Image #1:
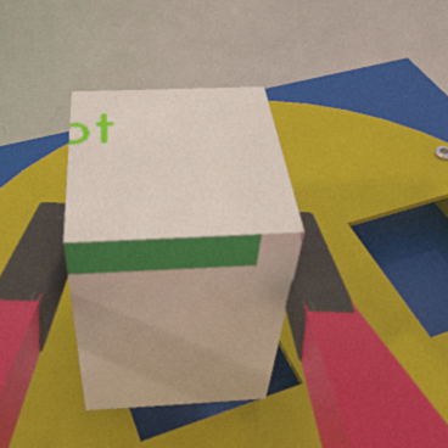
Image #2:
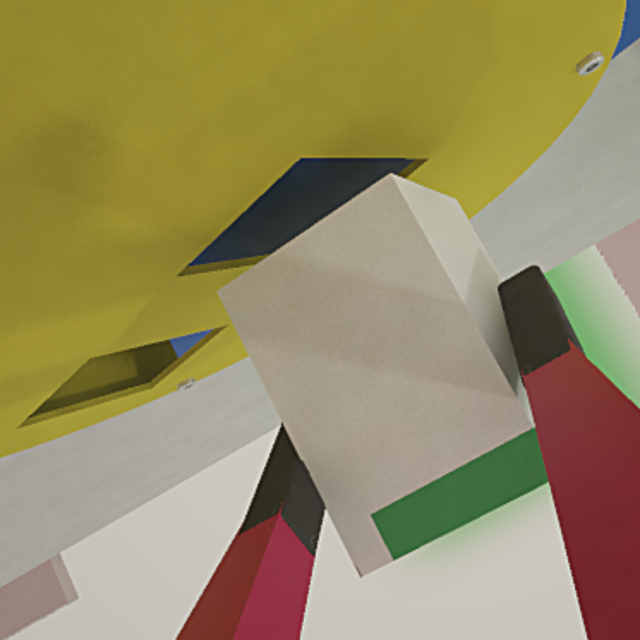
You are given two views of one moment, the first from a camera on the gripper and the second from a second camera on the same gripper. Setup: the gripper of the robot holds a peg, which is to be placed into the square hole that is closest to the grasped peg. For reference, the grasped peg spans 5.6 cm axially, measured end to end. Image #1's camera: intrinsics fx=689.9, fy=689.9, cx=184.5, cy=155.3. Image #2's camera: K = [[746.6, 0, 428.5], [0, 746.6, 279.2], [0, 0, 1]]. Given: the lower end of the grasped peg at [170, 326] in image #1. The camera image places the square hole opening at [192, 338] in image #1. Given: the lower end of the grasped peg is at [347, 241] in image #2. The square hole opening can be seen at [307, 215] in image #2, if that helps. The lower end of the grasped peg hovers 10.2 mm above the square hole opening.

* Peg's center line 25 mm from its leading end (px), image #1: [172, 261]
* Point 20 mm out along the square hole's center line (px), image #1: [195, 291]
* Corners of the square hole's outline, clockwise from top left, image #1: [90, 297], [233, 255], [303, 383], [140, 442]
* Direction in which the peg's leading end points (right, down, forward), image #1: [-0.03, 0.73, 0.68]
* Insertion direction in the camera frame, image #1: [-0.03, 0.73, 0.68]
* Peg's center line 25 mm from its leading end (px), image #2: [406, 351]
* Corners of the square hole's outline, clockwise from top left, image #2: [174, 277], [300, 157], [429, 158], [312, 255]
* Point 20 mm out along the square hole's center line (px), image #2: [352, 298]
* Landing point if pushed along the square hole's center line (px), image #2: [324, 198]
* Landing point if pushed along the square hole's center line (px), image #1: [169, 349]
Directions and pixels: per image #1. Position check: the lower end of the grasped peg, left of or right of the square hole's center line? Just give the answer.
Left
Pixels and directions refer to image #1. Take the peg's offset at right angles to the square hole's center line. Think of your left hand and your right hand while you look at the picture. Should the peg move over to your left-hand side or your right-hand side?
It should move over to the right-hand side.
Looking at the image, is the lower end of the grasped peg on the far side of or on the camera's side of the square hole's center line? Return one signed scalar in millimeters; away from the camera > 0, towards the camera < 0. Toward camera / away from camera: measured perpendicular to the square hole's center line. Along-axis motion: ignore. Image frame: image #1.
-3.6
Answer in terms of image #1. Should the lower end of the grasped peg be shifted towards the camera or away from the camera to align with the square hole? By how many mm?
3.6 mm away
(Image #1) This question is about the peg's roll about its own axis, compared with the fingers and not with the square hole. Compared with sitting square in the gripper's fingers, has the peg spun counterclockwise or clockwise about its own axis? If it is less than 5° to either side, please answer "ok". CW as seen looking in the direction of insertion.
Counterclockwise
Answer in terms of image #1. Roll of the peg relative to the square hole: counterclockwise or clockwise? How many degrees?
16° clockwise
